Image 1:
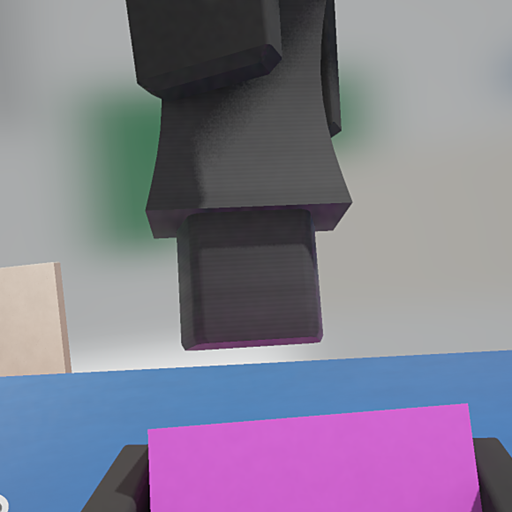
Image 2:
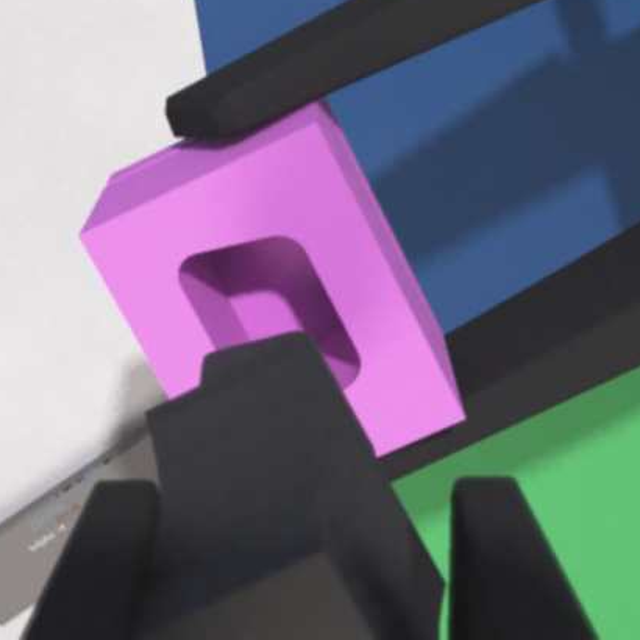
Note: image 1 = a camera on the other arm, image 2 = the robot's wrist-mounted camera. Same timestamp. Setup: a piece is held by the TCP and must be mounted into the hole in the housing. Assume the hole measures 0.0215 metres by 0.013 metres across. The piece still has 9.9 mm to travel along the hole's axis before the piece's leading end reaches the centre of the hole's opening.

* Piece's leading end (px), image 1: (255, 343)
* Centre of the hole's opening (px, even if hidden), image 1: (299, 419)
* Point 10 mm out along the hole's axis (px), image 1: (293, 339)
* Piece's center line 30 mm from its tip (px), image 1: (241, 123)
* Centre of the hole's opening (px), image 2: (274, 329)
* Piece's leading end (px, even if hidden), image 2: (294, 413)
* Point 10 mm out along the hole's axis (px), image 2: (272, 370)
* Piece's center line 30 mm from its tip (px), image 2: (303, 595)
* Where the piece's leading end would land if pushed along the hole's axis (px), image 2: (295, 369)
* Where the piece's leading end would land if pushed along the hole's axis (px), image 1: (260, 422)
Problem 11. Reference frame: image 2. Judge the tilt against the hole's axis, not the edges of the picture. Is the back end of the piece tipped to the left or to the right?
right
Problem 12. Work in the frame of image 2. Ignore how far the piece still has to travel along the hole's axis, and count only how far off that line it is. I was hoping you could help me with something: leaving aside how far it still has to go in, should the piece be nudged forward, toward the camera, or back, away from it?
forward
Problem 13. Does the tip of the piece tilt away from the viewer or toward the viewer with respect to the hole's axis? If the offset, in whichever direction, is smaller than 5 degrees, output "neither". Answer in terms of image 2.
neither
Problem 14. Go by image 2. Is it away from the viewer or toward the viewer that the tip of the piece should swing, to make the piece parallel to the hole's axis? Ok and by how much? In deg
Toward, 1 degree
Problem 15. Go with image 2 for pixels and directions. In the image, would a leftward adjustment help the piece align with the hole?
Yes
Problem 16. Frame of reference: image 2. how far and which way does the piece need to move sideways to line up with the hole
2.2 mm left
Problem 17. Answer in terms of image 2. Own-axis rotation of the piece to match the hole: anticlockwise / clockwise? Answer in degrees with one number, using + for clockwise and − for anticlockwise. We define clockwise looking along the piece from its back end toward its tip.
1
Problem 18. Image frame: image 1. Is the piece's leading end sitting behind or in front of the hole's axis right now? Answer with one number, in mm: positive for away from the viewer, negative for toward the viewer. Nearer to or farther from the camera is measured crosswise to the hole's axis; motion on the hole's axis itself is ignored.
-0.2
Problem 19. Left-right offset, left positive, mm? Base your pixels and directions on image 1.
4.9 mm
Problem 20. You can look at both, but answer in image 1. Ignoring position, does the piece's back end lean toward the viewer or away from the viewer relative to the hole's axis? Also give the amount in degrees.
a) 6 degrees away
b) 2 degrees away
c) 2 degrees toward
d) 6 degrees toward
c
